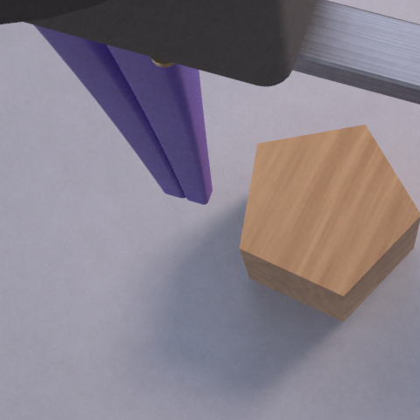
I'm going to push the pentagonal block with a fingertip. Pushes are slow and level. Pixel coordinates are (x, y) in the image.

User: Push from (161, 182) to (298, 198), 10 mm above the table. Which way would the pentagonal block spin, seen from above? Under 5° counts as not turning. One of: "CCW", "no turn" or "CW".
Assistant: CW

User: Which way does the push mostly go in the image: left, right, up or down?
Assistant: right
